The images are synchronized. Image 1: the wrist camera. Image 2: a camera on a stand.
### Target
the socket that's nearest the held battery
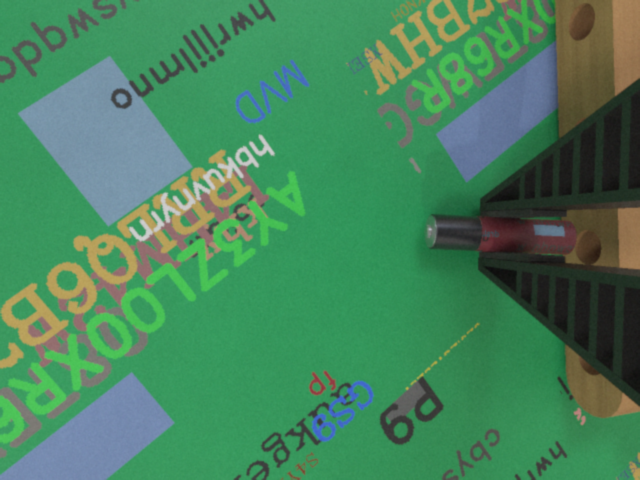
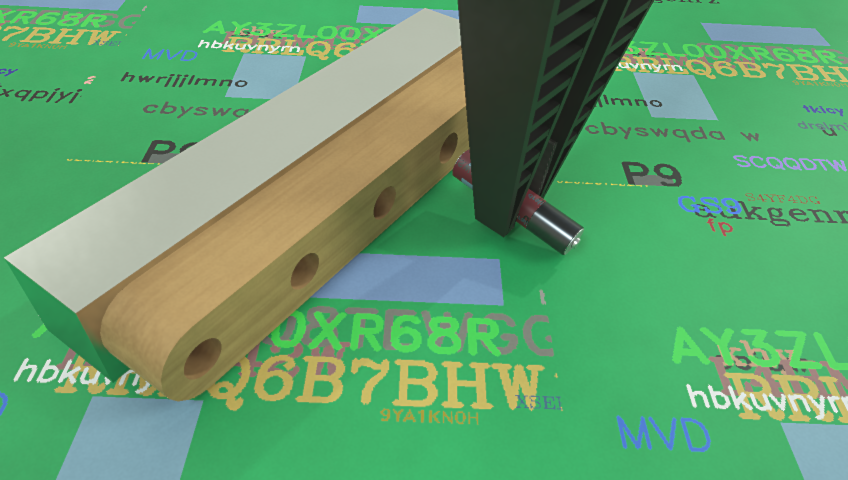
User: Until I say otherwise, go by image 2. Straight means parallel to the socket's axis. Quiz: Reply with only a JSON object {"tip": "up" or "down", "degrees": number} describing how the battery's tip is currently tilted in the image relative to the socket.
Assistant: {"tip": "up", "degrees": 10}

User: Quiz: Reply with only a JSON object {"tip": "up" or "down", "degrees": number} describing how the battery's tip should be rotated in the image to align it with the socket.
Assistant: {"tip": "down", "degrees": 10}

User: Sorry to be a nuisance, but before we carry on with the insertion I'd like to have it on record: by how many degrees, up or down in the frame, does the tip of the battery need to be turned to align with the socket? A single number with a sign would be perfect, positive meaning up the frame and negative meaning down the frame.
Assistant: -10°

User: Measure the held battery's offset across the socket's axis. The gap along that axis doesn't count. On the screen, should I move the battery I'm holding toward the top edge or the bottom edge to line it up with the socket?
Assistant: top

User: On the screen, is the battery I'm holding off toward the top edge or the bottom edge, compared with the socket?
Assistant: bottom

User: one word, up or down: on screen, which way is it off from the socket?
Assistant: down

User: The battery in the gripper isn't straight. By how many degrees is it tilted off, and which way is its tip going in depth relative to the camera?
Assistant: 2°, tip toward the camera

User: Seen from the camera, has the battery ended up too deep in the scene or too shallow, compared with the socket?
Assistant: Too shallow

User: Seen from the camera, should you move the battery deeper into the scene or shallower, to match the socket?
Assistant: Deeper

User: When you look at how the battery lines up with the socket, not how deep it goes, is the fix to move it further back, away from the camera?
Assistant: Yes
